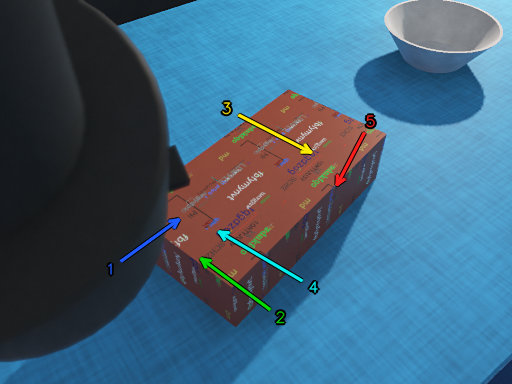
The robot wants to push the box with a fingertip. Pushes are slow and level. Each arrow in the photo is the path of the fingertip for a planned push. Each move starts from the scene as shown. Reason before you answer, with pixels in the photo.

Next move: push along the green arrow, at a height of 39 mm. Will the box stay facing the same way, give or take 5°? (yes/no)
Center of mass: [265, 191]
Path: [269, 309] to [201, 259]
Looking along the push, its line passes 95 mm left of the center of mass.
Pushing on the left turns it clockwise.
Answer: no

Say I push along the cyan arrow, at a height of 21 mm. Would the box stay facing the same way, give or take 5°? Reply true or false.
Center of mass: [265, 191]
Path: [301, 280] to [219, 232]
Looking along the push, its line passes 56 mm left of the center of mass.
Pushing on the left turns it clockwise.
Answer: false
